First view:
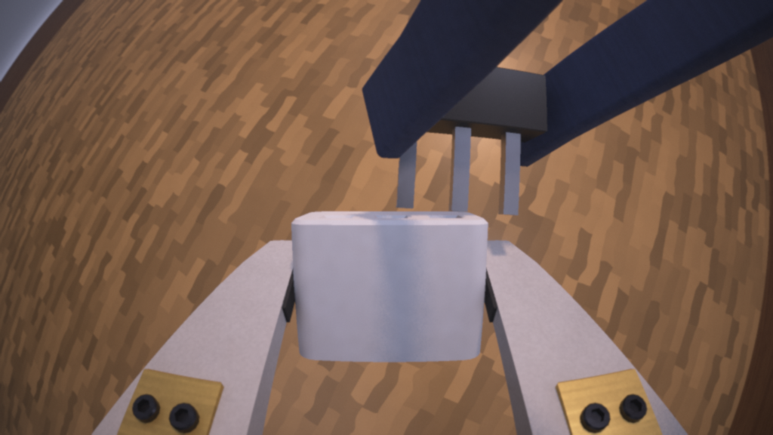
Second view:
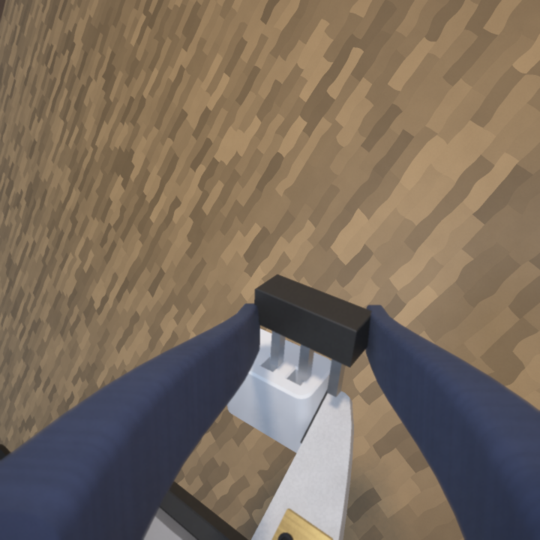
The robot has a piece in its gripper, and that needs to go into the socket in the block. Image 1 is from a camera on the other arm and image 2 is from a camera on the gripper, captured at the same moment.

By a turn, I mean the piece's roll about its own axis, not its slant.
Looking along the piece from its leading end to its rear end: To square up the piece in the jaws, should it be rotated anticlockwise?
no

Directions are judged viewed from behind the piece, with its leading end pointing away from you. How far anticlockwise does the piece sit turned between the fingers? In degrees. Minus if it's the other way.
-29.9

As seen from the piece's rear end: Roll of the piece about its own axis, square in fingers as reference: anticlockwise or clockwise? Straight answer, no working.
clockwise

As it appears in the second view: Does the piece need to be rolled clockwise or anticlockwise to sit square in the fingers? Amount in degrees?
anticlockwise, 29.9°
